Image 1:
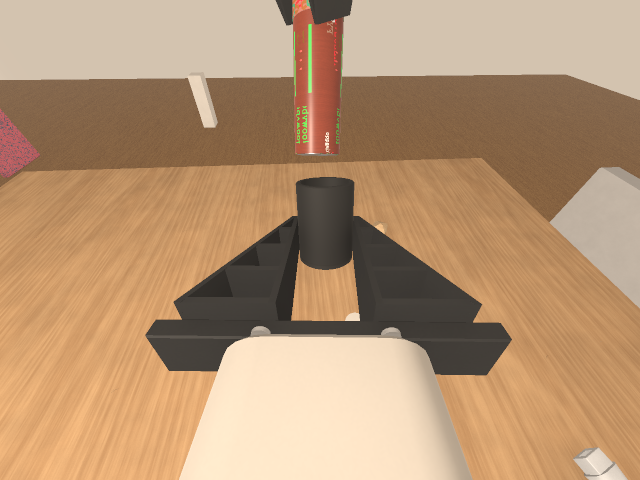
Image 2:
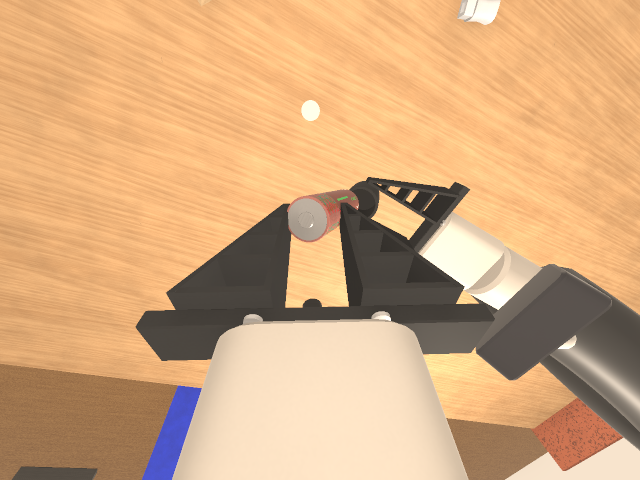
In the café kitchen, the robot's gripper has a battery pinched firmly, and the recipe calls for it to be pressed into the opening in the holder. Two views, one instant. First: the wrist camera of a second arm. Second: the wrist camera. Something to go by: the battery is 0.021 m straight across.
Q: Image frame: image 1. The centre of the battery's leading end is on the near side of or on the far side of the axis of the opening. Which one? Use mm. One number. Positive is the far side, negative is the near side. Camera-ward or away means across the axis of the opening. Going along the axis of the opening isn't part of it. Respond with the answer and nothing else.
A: +9.5

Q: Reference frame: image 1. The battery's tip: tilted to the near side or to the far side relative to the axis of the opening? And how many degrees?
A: 6 degrees to the near side

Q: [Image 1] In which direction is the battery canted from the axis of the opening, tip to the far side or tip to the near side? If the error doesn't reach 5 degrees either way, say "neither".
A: Near side

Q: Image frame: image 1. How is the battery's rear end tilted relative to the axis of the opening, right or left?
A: Right

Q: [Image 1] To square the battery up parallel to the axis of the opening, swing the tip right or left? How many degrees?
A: 2 degrees right

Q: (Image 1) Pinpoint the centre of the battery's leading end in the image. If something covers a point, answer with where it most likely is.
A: (317,155)

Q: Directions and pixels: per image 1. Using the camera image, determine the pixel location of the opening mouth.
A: (324,181)

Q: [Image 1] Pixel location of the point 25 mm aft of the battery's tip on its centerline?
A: (317,95)

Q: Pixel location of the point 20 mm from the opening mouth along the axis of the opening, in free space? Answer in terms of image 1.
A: (324,133)

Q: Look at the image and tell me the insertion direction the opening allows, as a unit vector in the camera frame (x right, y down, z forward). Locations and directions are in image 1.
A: [0.02, 0.92, 0.40]

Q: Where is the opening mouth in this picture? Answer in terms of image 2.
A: (359,204)

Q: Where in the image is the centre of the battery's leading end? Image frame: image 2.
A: (344,204)

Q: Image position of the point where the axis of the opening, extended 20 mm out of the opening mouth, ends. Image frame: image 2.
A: (356,210)

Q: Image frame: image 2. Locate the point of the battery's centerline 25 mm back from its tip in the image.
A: (334,208)

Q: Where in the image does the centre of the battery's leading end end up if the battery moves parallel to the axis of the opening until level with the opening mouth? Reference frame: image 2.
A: (346,201)

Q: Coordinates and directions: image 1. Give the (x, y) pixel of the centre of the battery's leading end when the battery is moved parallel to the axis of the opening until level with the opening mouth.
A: (317,178)

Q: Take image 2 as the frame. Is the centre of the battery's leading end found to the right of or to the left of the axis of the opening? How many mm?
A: 9.9 mm left

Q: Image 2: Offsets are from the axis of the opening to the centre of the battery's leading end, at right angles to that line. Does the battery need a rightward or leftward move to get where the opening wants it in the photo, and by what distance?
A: Rightward, 9.9 mm
